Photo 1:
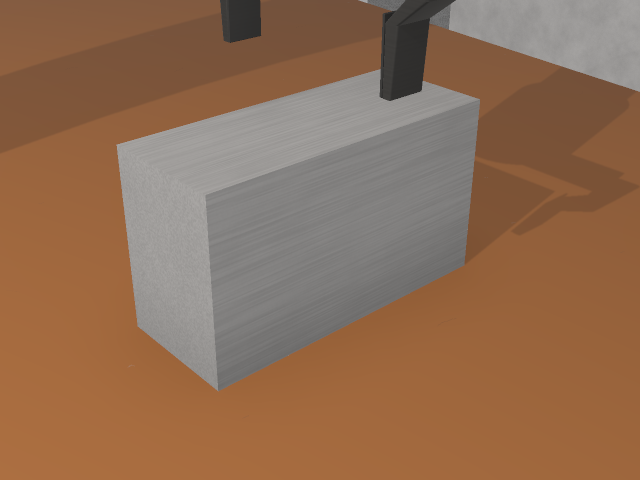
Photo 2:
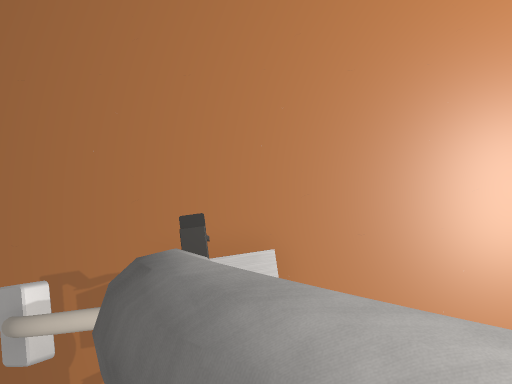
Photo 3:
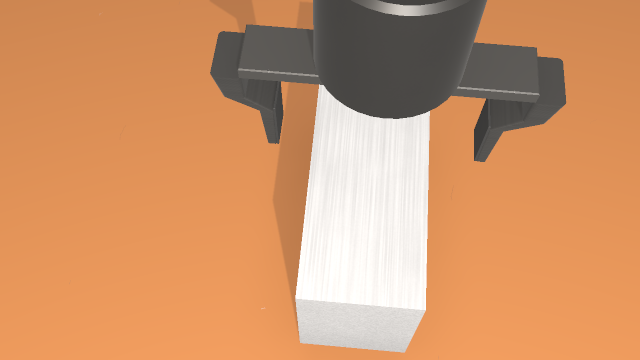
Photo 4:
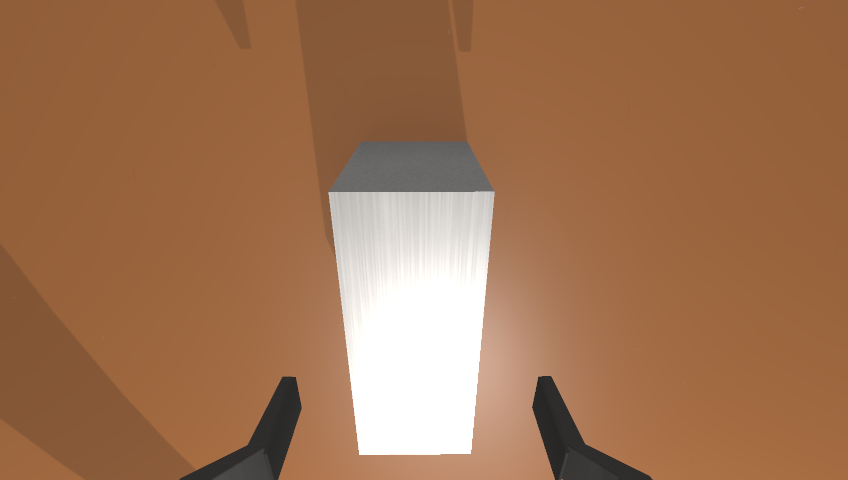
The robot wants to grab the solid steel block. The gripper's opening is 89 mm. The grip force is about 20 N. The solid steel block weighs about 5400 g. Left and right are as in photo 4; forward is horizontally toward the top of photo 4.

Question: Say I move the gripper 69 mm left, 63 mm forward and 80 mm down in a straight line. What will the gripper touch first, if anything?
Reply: The solid steel block
